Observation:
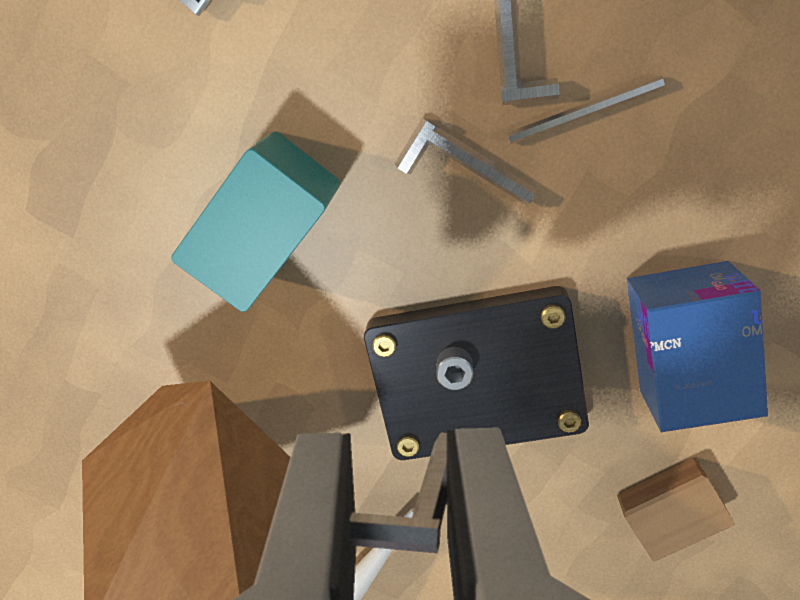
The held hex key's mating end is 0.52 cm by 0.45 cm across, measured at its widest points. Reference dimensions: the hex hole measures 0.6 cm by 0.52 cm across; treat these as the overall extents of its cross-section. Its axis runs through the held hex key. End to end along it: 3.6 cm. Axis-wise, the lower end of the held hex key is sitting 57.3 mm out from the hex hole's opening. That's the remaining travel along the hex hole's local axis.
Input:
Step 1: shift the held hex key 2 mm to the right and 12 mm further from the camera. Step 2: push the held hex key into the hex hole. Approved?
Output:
No. Tilt the held hex key's back end 7° to the right and 5° further from the camera, pivoting on its tip. Twist it 10° anticlockwise, as seen from its back end. Then make that move, and guide it straight in.
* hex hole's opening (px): (454, 374)
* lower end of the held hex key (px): (447, 442)
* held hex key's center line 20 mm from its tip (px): (434, 492)
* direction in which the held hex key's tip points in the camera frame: [0.18, -0.27, 0.95]
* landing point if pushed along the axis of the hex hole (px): (448, 332)
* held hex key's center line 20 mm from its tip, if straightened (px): (447, 501)
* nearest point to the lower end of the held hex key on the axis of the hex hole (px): (456, 495)
